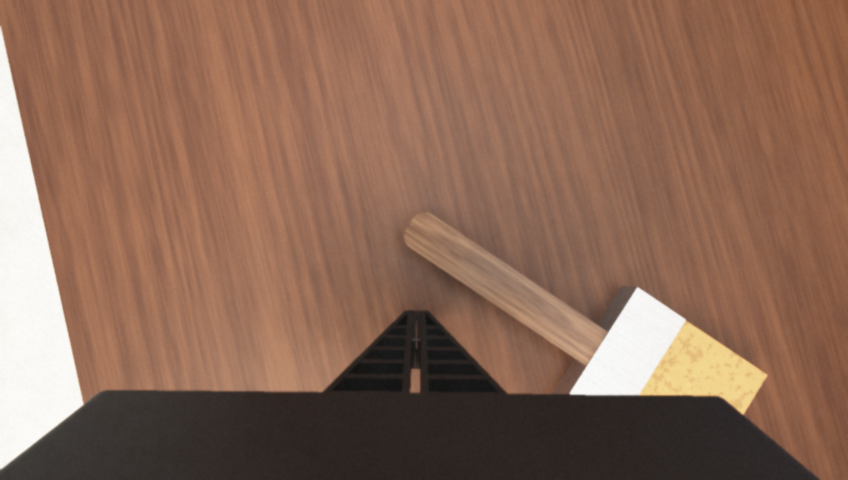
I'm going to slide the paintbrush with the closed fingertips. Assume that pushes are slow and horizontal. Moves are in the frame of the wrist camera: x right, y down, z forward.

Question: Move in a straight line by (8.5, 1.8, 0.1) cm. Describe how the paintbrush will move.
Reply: It slides along with almost no turn.

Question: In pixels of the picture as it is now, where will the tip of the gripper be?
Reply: (602, 361)

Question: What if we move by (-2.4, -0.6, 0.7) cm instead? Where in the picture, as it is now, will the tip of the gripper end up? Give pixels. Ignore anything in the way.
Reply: (366, 306)

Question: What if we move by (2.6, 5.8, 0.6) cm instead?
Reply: (472, 443)

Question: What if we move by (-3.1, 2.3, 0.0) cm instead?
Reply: (349, 373)
